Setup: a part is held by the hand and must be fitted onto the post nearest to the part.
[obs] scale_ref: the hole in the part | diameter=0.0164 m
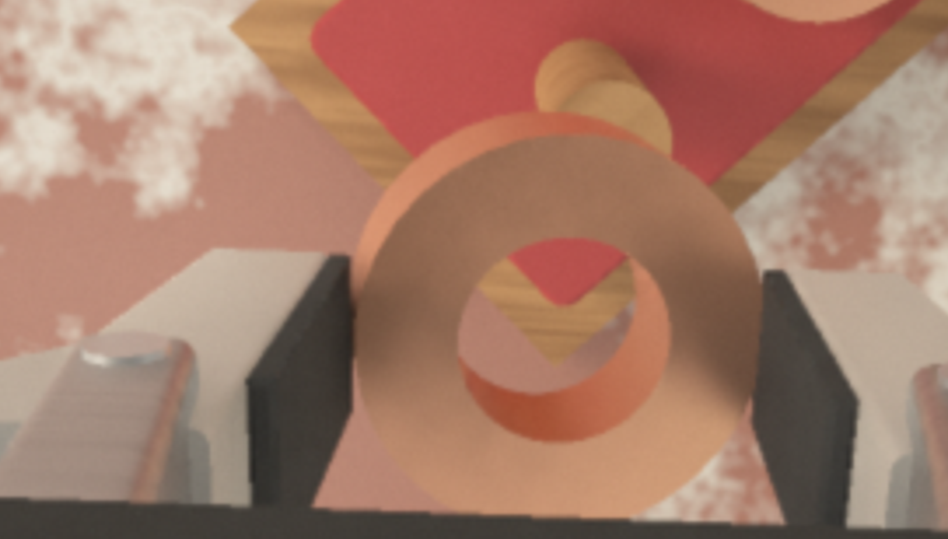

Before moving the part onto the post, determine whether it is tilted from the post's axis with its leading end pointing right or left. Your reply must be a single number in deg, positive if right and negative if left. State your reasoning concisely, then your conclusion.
Leading end at x=540, y=300
10 mm back along its center line: x=561, y=336
If it were straight, that would be at x=544, y=336
The difference has a component of 16.8 px right
At about 12.98 px/mm, that's 16.8 / 12.98 = 1.3 mm
Its rear end leans asin(1.3 / 10) = 7° that way, so its leading end points left
Answer: -7

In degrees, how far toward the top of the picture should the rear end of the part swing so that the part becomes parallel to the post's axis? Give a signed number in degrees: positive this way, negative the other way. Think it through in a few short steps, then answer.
Leading end at x=540, y=300
10 mm back along its center line: x=561, y=336
If it were straight, that would be at x=544, y=336
The difference has a component of 0.4 px toward the bottom of the picture
At about 12.42 px/mm, that's 0.4 / 12.42 = 0.0 mm
Its rear end leans asin(0.0 / 10) = 0° that way
Answer: 0

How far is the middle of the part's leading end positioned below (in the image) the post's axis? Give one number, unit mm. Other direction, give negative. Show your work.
Leading end at x=540, y=300, post at x=609, y=144
Gap along the axis ≈ 31.6 mm
Pushed straight on, it lands at x=530, y=218
Its miss has a component of 73.5 px toward the bottom of the picture
Scale that way ≈ 9.5 px/mm
Offset = 73.5 / 9.5 = 7.7 mm
Answer: 7.7

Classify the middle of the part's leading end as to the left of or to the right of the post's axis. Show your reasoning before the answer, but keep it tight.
Leading end at x=540, y=300, post at x=609, y=144
Gap along the axis ≈ 31.6 mm
Pushed straight on, it lands at x=530, y=218
Its miss has a component of 78.7 px left
Scale that way ≈ 9.59 px/mm
Offset = 78.7 / 9.59 = 8.2 mm
Answer: left

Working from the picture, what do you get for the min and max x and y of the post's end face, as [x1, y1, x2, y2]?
[547, 81, 671, 205]

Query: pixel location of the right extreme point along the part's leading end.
x=723, y=291

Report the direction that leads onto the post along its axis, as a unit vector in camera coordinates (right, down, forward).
[-0.05, -0.31, 0.95]

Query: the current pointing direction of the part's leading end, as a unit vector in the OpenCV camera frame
[-0.18, -0.31, 0.93]
